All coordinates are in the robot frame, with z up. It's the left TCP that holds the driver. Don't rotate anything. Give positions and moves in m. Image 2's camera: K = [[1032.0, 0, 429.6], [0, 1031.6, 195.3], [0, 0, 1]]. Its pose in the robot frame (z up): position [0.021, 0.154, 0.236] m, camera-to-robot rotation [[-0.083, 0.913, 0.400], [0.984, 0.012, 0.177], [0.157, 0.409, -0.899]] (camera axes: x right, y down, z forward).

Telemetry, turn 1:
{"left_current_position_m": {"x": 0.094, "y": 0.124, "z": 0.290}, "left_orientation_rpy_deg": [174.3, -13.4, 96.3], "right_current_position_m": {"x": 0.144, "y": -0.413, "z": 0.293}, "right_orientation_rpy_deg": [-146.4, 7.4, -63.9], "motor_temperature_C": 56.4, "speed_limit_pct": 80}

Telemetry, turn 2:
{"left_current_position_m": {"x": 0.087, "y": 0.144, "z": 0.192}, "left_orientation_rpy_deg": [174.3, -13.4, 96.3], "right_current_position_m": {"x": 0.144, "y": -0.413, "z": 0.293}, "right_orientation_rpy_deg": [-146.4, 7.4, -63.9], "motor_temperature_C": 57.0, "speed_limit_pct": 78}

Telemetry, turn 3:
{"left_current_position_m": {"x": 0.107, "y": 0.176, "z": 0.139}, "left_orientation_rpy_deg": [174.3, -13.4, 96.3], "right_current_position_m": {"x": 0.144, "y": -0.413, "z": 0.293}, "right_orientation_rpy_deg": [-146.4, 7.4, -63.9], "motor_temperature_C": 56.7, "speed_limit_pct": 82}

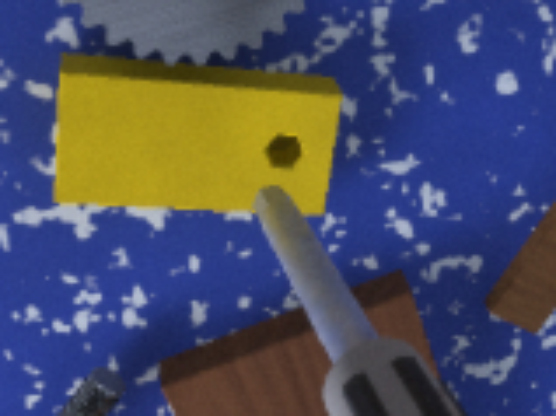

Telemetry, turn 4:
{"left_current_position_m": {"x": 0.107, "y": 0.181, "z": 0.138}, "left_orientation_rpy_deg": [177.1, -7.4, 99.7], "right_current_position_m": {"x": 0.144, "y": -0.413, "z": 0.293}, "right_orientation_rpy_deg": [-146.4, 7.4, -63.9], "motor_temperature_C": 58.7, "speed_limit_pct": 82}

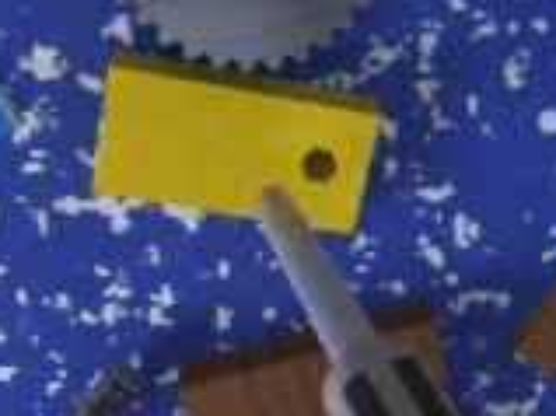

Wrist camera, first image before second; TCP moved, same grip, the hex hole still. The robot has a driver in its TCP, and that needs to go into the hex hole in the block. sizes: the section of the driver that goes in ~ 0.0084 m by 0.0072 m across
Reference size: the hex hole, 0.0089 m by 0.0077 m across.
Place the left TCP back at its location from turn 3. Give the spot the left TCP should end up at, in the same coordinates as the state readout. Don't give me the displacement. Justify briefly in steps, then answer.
Now at {"x": 0.107, "y": 0.181, "z": 0.138}
Move by {"x": 0.000, "y": -0.005, "z": 0.001}
x: 0.107 + 0.000 = 0.107
y: 0.181 - 0.005 = 0.176
z: 0.138 + 0.001 = 0.139
Answer: {"x": 0.107, "y": 0.176, "z": 0.139}

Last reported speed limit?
82%

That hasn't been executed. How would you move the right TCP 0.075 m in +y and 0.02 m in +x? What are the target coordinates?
{"x": 0.164, "y": -0.338, "z": 0.293}
